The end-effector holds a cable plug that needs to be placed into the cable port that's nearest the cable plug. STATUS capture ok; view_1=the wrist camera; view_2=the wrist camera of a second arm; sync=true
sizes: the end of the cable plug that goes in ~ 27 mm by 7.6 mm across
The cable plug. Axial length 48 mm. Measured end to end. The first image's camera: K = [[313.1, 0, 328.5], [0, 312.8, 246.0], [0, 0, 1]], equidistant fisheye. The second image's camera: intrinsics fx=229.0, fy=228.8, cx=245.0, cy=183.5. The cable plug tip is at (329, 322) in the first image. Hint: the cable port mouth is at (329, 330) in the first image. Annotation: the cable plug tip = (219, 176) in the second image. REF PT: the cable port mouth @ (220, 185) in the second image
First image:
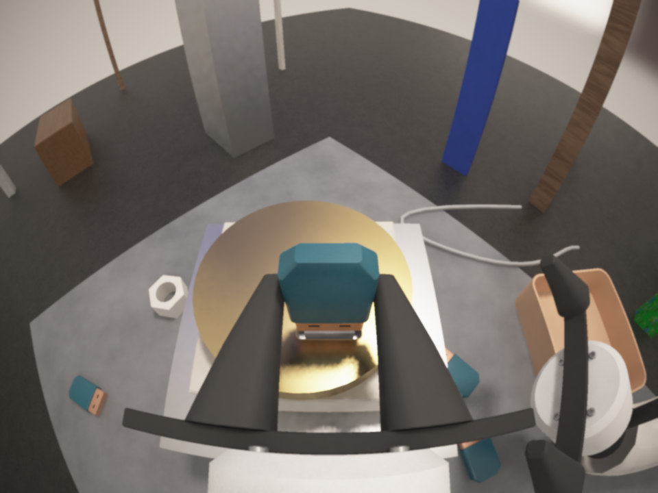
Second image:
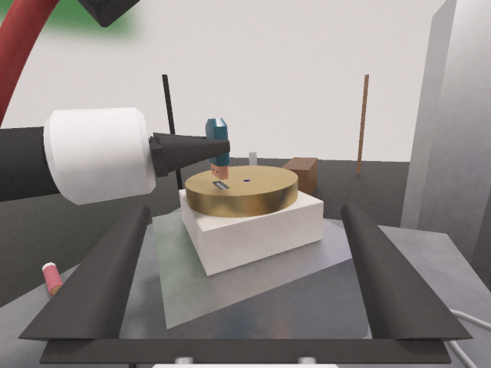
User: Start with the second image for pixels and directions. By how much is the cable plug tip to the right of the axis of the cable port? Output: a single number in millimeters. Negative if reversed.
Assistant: 0.0
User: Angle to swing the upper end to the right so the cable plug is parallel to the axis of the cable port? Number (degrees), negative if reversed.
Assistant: 0
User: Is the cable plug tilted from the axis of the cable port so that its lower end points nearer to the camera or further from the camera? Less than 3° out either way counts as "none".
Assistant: none
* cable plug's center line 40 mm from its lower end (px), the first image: (328, 268)
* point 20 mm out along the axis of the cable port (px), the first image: (329, 309)
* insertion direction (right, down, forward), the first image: [0.00, 0.61, 0.79]
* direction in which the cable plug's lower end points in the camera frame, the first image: [0.01, 0.61, 0.79]
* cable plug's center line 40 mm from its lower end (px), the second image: (215, 128)
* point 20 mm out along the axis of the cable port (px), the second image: (218, 162)
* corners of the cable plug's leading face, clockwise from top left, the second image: (211, 173), (219, 172), (229, 178), (220, 180)
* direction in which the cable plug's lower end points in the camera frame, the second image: [0.06, 0.96, 0.27]
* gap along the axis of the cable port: 8.1 mm
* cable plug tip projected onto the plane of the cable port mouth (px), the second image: (220, 185)
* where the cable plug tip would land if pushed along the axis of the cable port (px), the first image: (329, 330)
